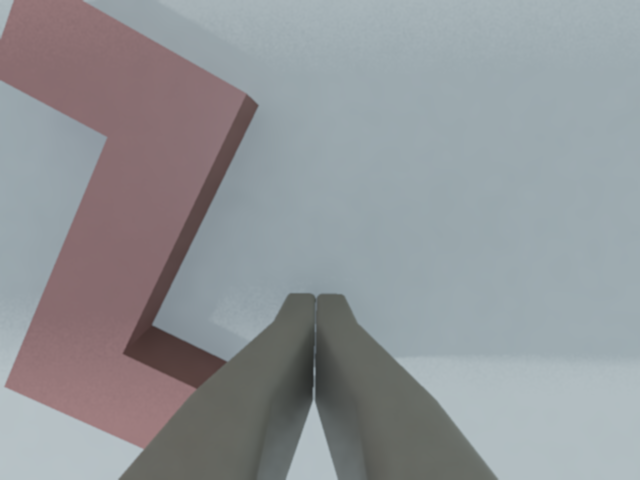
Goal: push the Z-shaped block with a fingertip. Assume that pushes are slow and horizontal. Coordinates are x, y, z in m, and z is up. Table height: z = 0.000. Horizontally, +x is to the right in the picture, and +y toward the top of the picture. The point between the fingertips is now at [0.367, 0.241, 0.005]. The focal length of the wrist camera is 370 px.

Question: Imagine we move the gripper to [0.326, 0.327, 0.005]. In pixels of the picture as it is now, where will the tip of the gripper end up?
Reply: [149, 9]

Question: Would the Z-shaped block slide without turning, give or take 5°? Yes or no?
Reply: No
